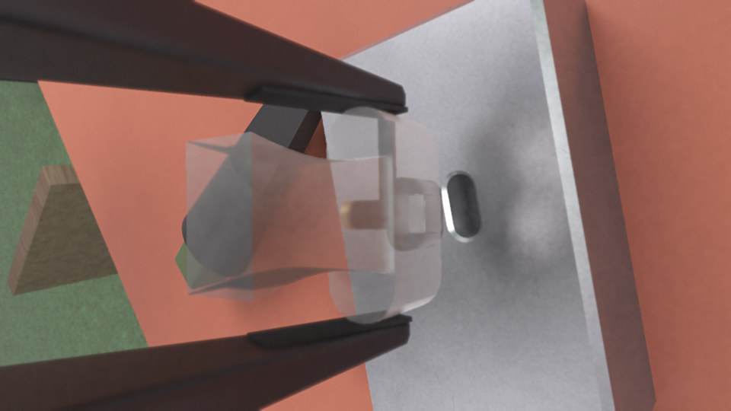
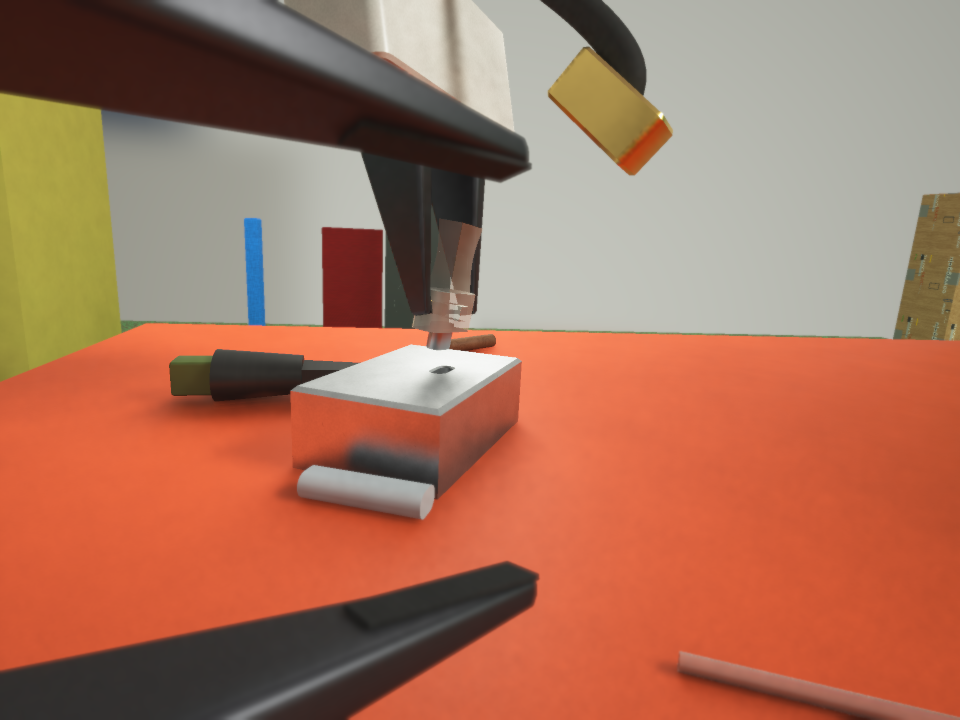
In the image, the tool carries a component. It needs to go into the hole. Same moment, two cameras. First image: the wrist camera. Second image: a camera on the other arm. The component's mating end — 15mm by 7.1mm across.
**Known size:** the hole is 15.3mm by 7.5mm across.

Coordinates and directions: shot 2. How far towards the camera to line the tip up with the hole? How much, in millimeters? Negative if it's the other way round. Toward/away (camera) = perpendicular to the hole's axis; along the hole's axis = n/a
0.9

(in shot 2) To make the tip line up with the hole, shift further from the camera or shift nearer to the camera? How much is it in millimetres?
Nearer, 0.9 mm

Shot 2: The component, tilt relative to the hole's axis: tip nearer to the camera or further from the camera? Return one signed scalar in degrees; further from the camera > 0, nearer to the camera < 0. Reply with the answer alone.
-2

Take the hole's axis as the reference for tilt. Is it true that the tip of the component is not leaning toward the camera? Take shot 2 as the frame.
No

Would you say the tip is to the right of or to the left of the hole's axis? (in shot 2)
Left

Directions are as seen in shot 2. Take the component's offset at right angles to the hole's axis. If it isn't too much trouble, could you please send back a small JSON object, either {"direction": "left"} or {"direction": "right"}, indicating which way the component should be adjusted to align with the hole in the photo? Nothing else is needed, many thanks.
{"direction": "right"}

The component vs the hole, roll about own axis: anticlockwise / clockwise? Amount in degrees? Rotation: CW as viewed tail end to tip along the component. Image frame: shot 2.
Clockwise, 7°
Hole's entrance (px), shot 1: [461, 206]
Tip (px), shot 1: [429, 213]
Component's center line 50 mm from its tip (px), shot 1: [265, 216]
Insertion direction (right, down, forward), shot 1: [0.64, -0.11, 0.76]
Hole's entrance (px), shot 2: [442, 369]
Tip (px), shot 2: [437, 348]
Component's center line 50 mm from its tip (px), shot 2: [457, 241]
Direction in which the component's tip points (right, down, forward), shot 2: [-0.20, 0.97, 0.17]
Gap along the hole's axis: 10.0 mm
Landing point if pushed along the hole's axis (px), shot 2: [437, 368]
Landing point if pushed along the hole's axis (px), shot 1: [451, 208]

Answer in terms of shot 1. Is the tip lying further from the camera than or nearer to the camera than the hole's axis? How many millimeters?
Further, 2.6 mm

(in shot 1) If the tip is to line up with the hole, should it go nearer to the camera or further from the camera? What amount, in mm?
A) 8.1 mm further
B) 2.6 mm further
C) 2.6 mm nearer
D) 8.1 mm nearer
C
